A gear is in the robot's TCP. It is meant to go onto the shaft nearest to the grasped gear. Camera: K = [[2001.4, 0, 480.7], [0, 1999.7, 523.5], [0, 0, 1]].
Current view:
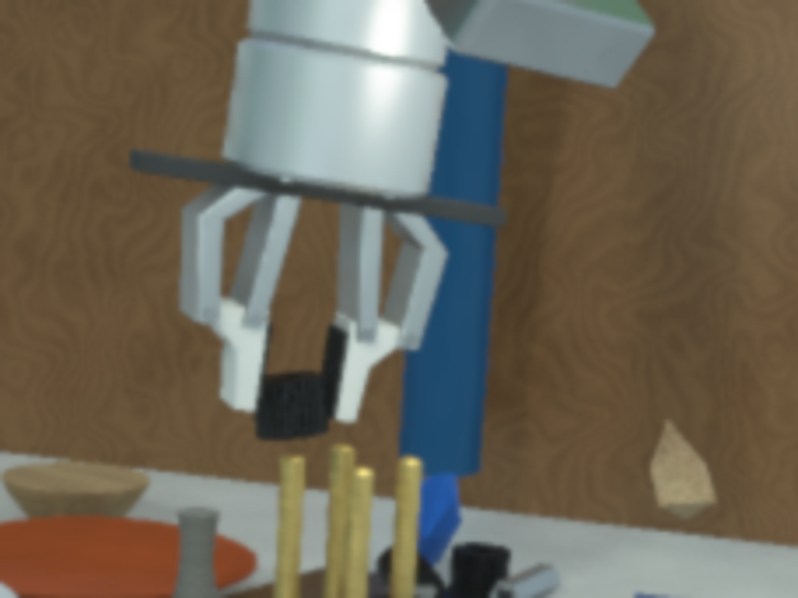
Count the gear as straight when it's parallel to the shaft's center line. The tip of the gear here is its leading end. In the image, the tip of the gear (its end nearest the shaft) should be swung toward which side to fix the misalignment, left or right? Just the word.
left
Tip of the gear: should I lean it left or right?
Left.
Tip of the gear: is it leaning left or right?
Right.
